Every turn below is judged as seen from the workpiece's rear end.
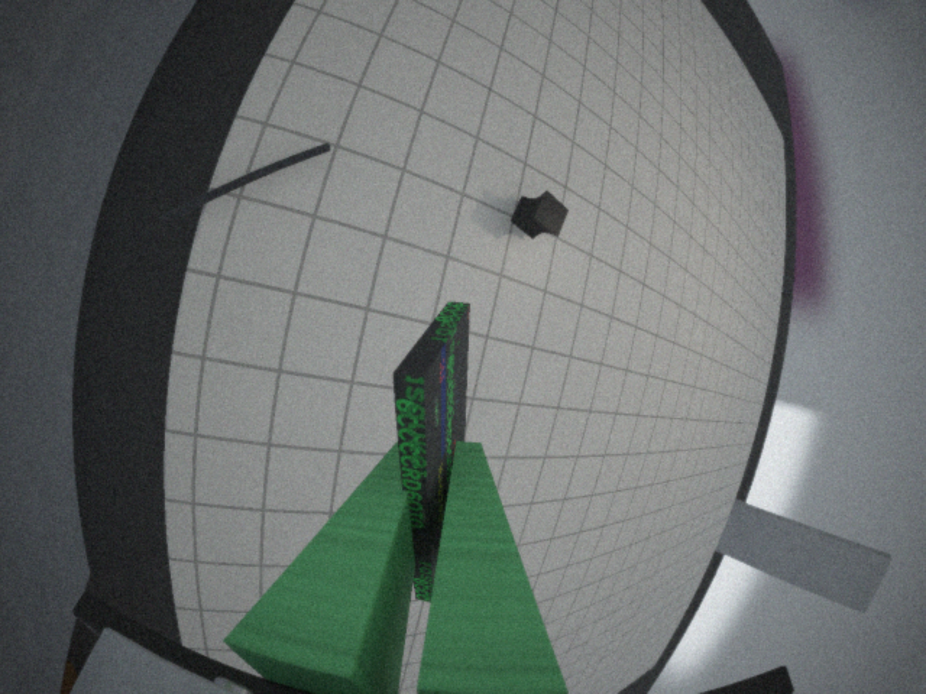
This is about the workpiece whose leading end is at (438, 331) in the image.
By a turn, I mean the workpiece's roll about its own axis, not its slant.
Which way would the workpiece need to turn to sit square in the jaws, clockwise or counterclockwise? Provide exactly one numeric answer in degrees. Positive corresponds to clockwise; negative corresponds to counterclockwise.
+9
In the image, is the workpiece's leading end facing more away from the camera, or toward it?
Toward
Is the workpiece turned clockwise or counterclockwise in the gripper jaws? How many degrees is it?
9° counterclockwise
